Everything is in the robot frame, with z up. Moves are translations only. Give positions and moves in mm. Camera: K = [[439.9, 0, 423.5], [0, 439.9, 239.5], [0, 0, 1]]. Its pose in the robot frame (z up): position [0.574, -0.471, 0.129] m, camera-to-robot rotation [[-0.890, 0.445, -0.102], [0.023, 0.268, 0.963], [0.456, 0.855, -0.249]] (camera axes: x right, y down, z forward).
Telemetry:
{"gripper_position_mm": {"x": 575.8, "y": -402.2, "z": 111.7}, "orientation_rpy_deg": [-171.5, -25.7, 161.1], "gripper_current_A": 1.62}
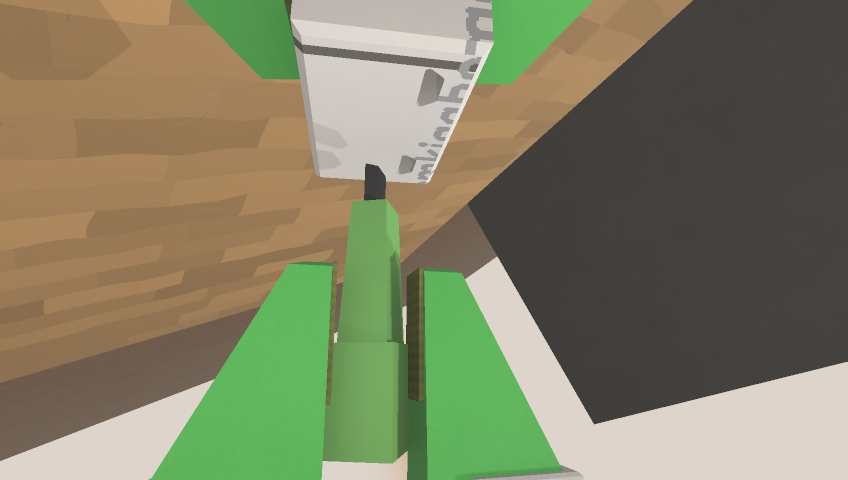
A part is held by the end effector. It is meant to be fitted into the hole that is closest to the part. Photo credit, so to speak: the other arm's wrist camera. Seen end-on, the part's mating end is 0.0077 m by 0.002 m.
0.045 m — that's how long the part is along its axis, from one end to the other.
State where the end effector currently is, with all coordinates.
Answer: {"x": 575.8, "y": -402.2, "z": 111.7}
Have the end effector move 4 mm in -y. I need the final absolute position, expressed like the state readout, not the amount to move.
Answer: {"x": 575.8, "y": -406.2, "z": 111.7}
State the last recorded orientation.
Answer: [-171.5, -25.7, 161.1]
